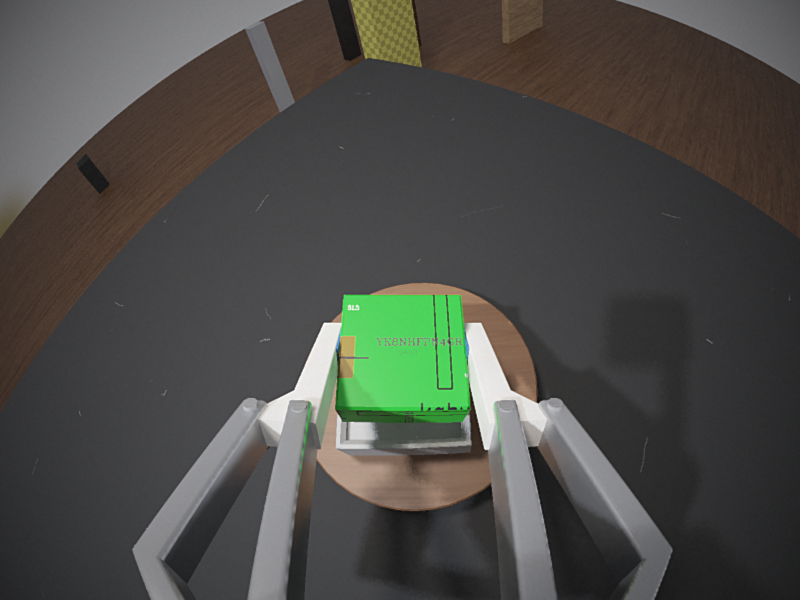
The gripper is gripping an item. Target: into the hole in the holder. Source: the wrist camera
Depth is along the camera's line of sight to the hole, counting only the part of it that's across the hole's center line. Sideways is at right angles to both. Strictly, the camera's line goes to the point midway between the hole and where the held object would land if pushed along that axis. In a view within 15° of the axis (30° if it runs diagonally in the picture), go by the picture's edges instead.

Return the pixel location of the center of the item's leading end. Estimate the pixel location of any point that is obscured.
(402, 368)
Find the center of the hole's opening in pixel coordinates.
(401, 383)
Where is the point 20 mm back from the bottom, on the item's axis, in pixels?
(402, 347)
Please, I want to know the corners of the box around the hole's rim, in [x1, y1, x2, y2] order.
[344, 328, 461, 439]
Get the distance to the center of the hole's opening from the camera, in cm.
16.9 cm
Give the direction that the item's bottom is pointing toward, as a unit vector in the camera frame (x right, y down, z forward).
[0.00, 0.52, 0.86]
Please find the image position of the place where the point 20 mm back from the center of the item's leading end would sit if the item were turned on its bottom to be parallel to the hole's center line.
(394, 348)
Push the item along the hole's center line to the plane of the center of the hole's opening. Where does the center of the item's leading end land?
(407, 380)
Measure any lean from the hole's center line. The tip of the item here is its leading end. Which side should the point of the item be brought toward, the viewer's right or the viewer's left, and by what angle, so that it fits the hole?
The viewer's right, 8°
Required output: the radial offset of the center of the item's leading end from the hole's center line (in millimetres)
3.2 mm
